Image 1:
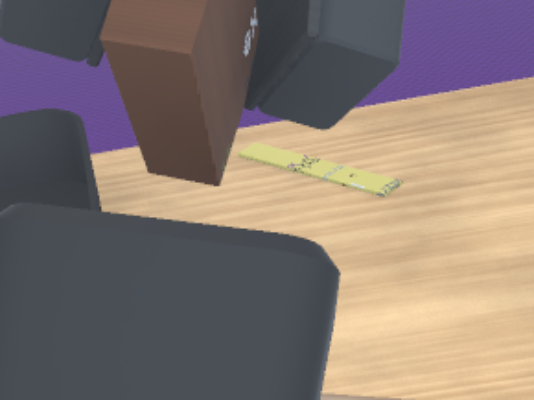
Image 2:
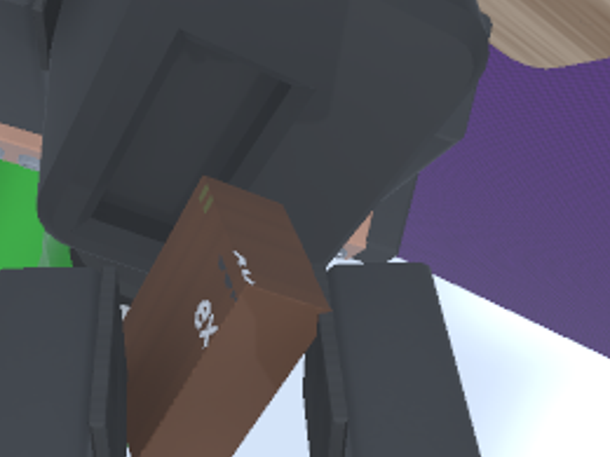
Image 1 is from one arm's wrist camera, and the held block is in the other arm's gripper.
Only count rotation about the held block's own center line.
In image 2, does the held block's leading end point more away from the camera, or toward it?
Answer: Away

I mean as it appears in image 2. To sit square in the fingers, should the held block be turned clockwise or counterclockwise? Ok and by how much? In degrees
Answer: Counterclockwise, 29°

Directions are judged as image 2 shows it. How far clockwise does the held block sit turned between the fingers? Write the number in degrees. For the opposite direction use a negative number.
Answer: 29

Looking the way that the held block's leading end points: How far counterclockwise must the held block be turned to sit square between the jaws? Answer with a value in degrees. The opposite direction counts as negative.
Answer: 29
